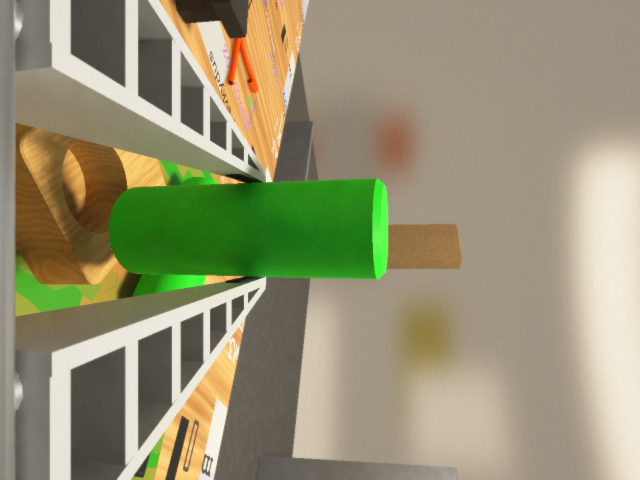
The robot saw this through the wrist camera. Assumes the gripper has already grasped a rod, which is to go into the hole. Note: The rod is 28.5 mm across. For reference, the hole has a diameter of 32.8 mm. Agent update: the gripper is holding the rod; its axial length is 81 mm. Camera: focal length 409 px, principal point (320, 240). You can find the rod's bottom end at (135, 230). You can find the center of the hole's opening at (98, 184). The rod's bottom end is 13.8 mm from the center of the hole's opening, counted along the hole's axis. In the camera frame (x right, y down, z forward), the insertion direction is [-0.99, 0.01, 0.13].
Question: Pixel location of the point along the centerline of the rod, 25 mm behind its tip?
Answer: (204, 230)
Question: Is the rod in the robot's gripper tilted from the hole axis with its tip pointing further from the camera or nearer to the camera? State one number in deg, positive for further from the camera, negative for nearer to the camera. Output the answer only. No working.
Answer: 6.3
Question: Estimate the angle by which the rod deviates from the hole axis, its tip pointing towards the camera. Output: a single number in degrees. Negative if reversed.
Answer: -6.3
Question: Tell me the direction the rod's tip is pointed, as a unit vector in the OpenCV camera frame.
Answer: [-0.97, 0.00, 0.24]
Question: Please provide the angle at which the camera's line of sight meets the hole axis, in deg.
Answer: 54.6
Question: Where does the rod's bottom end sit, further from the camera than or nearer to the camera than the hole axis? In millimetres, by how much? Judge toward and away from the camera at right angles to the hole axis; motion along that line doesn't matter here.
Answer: 2.3 mm nearer
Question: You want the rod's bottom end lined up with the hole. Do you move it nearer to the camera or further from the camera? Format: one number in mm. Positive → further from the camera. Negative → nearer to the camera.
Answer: 2.3
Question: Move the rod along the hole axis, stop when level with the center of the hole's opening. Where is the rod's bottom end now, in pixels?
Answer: (97, 231)
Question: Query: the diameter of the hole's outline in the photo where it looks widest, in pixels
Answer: 99
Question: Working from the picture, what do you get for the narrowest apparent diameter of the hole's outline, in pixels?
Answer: 64
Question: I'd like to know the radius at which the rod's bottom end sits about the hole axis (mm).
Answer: 15.6
